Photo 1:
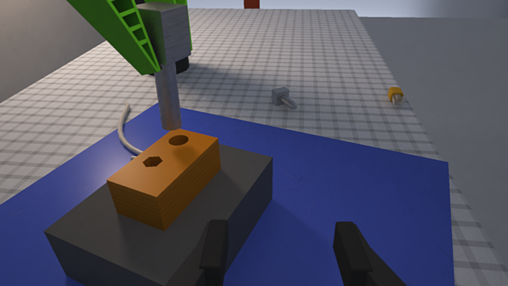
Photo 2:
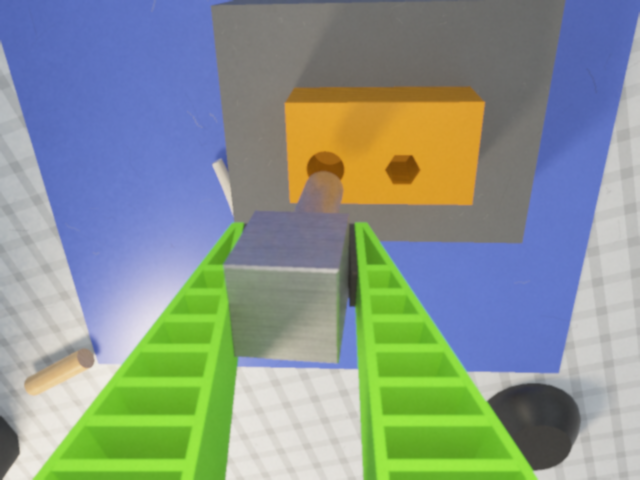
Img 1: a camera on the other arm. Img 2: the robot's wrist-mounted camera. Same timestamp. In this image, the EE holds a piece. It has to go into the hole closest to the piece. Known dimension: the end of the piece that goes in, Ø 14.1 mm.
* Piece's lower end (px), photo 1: [171, 125]
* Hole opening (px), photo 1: [178, 140]
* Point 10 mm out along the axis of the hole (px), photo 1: [176, 128]
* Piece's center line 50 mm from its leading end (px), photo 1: [163, 56]
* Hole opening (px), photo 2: [325, 169]
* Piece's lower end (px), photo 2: [324, 190]
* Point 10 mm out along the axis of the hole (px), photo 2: [323, 178]
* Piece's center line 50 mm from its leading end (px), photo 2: [303, 254]
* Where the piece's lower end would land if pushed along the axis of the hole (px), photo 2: [326, 179]
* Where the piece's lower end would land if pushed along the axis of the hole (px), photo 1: [174, 139]
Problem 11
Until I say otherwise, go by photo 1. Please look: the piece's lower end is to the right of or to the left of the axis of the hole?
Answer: Left
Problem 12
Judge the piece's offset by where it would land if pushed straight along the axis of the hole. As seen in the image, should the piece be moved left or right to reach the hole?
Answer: Right
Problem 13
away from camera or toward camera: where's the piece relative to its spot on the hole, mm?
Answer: away from camera, 2.4 mm
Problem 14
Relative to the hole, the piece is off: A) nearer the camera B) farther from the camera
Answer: B
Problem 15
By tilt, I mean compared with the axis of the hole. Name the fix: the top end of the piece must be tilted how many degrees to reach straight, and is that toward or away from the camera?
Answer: 1.6 degrees toward the camera
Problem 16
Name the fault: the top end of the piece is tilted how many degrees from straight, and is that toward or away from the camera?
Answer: 1.6 degrees away from the camera
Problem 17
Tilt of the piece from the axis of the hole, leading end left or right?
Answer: Left
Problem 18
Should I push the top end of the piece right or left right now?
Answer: Left
